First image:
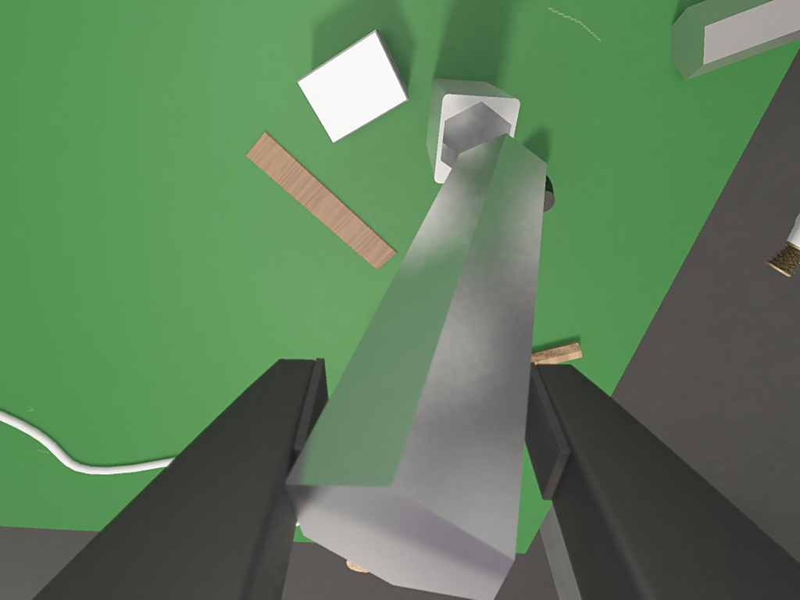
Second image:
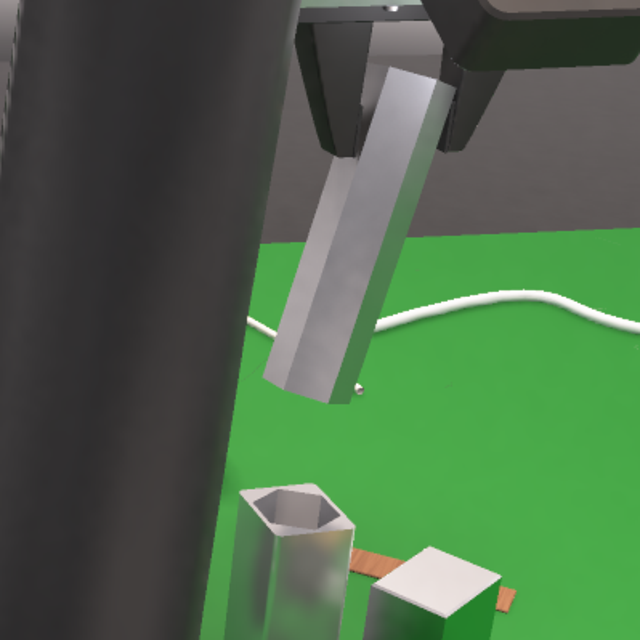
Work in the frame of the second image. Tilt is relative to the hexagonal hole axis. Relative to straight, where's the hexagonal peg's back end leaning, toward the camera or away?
It's leaning away from the camera.
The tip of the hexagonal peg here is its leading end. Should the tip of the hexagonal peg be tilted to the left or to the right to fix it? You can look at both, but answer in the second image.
The tip should be tilted to the right.
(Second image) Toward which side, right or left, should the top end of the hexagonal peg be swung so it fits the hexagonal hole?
left
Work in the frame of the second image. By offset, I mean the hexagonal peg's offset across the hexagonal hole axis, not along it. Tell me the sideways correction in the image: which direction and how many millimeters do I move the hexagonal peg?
Right, 1.9 mm
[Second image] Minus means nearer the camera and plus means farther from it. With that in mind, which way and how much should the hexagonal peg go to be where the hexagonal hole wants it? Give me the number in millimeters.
-1.7 mm
